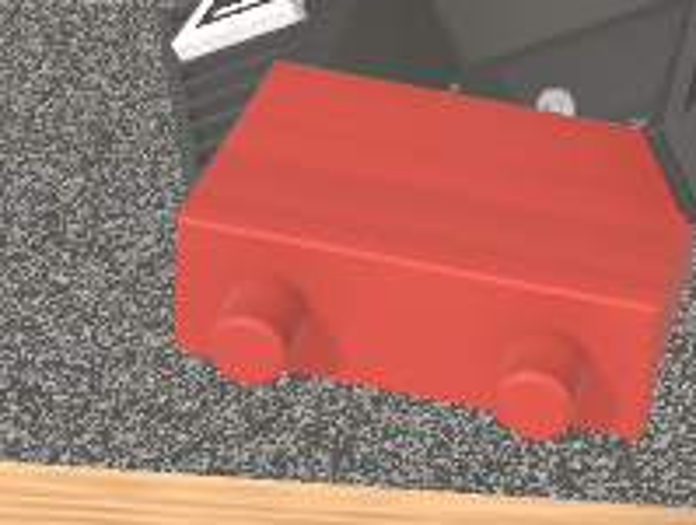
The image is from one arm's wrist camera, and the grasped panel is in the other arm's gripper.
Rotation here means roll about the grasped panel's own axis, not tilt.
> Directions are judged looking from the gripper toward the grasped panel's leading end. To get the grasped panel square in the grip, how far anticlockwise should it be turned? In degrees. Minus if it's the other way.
-30
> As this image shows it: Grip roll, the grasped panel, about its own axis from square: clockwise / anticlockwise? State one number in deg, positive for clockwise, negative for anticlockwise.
30
